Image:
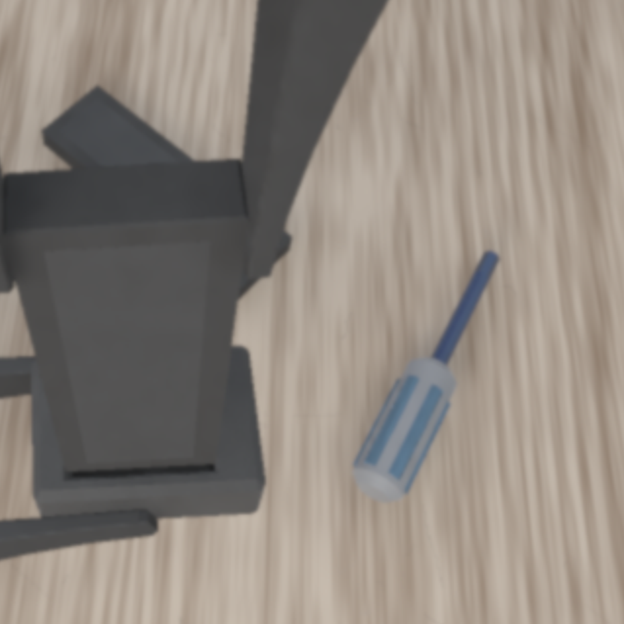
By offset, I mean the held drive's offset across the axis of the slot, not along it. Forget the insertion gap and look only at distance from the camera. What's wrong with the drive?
Too close to the camera.
